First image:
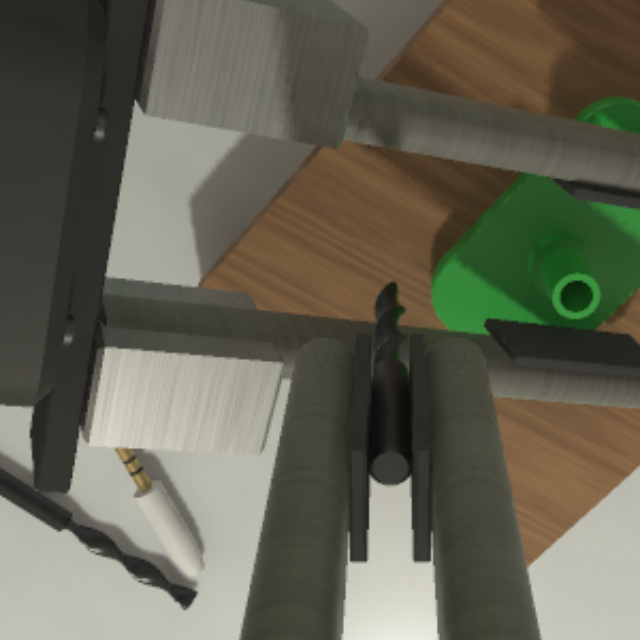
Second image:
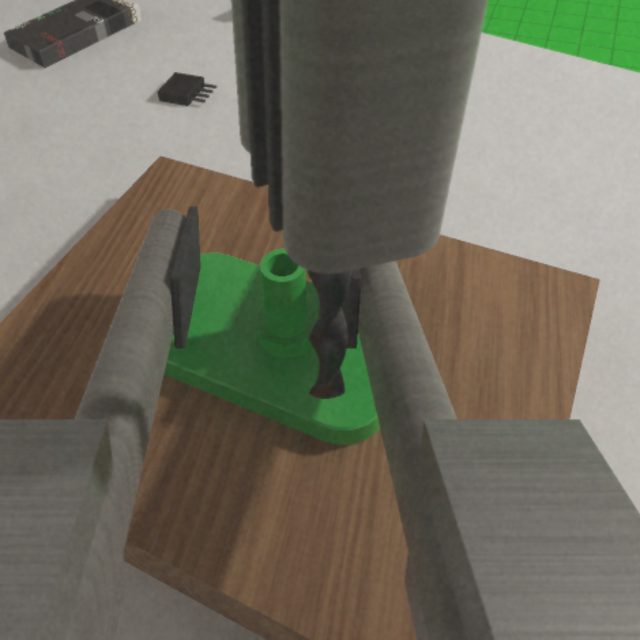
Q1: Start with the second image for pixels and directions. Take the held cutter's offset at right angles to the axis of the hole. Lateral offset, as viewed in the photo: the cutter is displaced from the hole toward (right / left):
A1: Right
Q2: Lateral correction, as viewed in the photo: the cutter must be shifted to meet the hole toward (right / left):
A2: Left
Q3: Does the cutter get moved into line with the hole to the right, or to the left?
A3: left
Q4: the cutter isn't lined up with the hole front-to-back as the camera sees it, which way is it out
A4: forward, toward the camera
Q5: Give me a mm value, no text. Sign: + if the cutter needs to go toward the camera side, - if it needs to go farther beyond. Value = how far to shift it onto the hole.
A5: -36
